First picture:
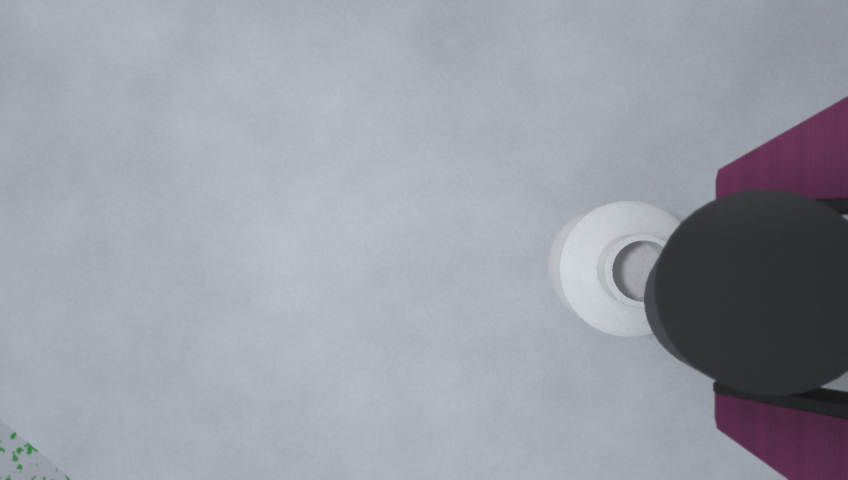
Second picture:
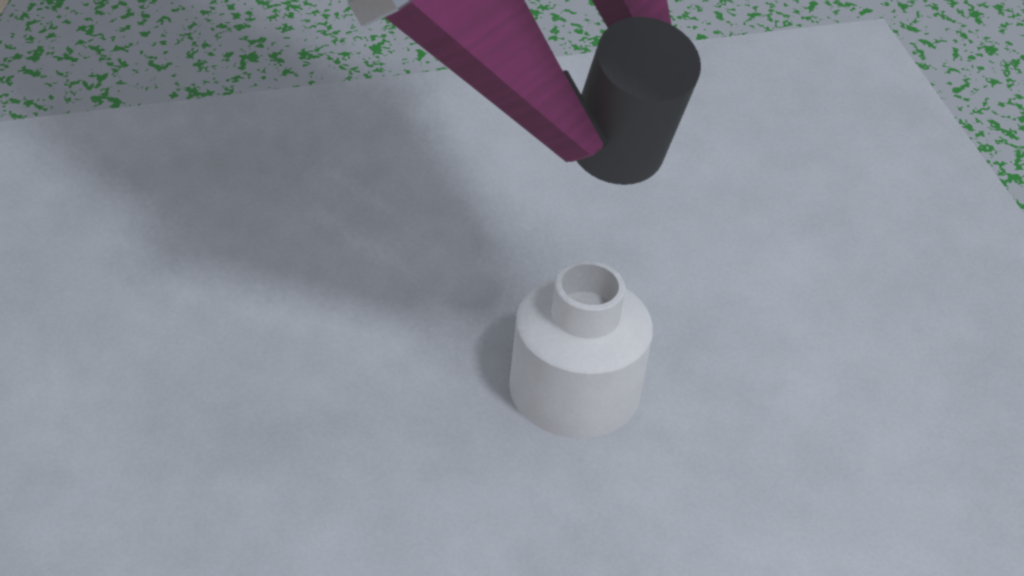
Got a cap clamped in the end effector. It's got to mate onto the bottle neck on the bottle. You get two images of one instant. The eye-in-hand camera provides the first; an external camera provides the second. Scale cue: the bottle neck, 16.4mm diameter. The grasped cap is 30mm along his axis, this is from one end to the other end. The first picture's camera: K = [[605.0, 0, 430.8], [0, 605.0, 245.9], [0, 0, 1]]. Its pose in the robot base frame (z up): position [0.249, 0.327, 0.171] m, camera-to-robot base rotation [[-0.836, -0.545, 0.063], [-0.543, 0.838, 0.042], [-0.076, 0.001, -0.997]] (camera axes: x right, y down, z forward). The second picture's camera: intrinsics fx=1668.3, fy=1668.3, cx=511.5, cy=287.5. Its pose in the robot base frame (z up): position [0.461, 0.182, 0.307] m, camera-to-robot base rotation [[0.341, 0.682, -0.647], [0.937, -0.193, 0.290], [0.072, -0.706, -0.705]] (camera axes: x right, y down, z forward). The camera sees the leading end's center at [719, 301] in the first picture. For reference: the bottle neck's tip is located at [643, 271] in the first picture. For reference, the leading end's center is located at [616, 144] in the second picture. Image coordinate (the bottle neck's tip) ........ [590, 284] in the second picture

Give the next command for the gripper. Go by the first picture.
Tilt the cap's tail end 5° toward the bottom of the picture and 14° away from the viewer, pivoting on its leading end. Shift the cap 3 mm toward the top of the picture and 1 mm toward the viewer. Then push it straight on.
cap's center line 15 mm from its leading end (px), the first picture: [737, 296]
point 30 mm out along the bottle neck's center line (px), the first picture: [692, 278]
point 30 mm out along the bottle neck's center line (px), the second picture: [604, 187]
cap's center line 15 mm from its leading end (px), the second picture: [632, 102]
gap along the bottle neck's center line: 40 mm
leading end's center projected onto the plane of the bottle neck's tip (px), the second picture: [596, 277]
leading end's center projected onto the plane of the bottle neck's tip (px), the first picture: [645, 284]
